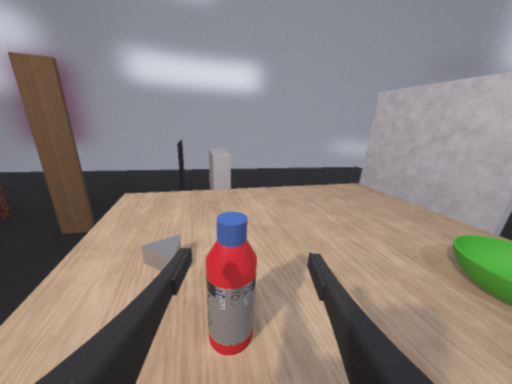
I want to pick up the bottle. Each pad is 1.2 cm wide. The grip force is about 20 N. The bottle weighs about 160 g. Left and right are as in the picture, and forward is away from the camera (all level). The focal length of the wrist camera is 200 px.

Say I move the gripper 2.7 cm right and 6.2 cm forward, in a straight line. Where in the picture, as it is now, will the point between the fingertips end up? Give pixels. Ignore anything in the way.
(279, 217)

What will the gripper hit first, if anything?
The bottle
